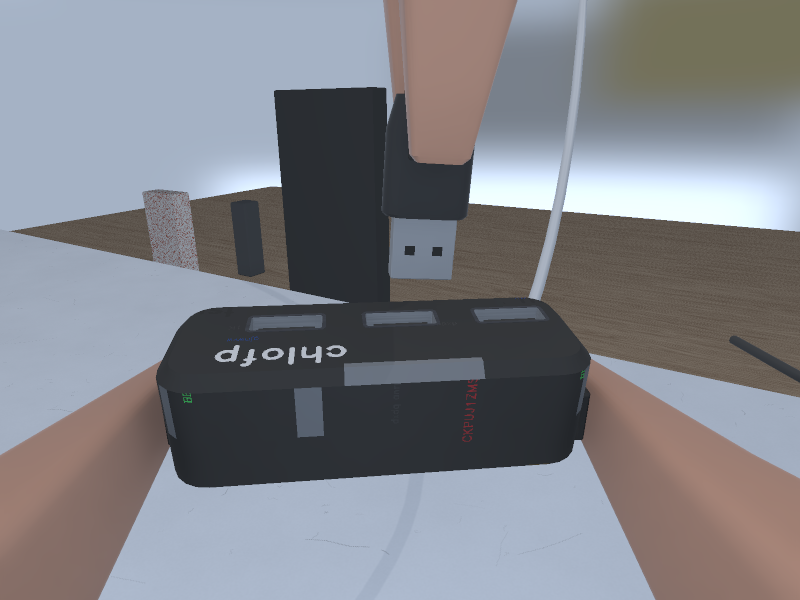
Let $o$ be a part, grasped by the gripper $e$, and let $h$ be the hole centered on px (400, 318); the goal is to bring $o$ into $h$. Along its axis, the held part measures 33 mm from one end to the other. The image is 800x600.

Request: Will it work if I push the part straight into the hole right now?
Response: No. Swing the part's back end 2° left and 7° toward the camera, pivoting on its tip. Shift the part 3.3 mm left and 13.4 mm toward the camera. Then guide it straight in.
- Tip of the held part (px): (419, 276)
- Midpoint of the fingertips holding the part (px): (430, 158)
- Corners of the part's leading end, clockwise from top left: (387, 272), (446, 273), (451, 280), (390, 278)
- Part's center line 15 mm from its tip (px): (425, 200)
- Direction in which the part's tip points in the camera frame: [-0.07, 0.94, 0.32]
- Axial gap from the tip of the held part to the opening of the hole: 2.4 mm
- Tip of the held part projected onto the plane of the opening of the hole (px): (418, 287)
